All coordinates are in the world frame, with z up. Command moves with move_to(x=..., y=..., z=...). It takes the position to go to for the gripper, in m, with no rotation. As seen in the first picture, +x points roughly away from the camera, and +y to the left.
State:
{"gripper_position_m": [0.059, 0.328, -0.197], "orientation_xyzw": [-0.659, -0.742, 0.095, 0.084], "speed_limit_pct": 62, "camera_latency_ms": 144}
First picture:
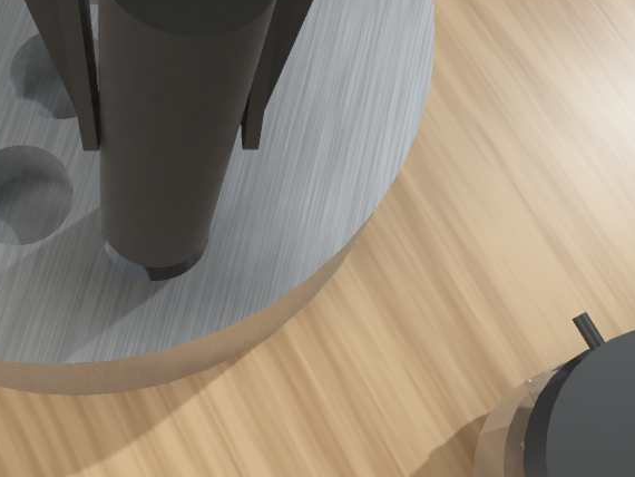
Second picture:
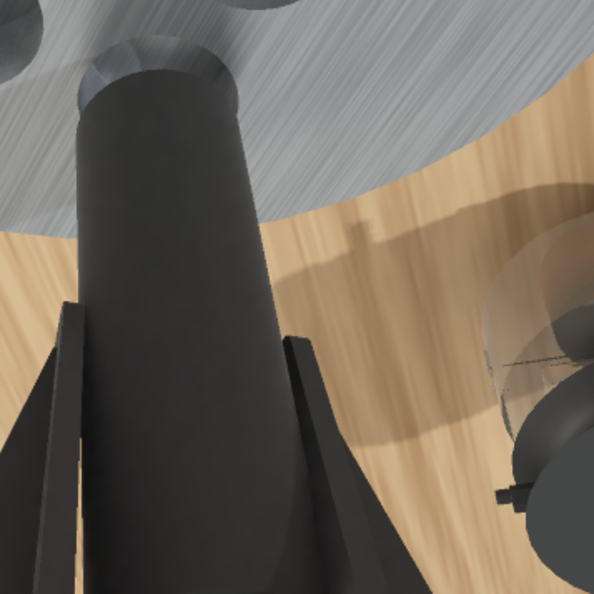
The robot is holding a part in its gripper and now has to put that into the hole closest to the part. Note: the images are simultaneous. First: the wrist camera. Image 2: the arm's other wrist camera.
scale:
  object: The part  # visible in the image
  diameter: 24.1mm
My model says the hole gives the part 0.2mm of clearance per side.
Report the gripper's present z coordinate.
-0.197 m
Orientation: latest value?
[-0.659, -0.742, 0.095, 0.084]
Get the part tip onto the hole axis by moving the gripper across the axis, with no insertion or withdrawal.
move_to(x=0.059, y=0.328, z=-0.197)
